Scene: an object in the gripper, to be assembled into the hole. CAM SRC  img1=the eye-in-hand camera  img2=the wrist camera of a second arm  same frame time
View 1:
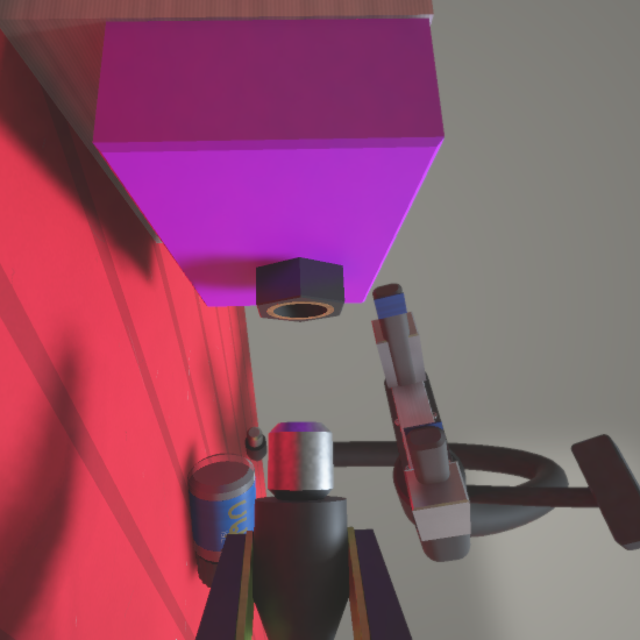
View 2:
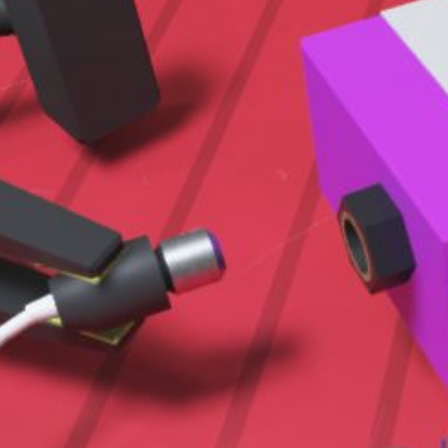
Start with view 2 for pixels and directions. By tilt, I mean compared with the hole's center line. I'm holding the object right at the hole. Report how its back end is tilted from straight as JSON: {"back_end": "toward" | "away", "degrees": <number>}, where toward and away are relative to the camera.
{"back_end": "away", "degrees": 3}

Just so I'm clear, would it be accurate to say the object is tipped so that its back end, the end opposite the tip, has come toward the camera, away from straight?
No

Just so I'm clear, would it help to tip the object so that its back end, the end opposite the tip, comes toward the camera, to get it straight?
Yes

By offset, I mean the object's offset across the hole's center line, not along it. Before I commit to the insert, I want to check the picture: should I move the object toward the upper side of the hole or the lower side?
Move it toward the lower side in the picture.

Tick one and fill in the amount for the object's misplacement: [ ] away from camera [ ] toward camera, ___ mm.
Away from camera, 11 mm
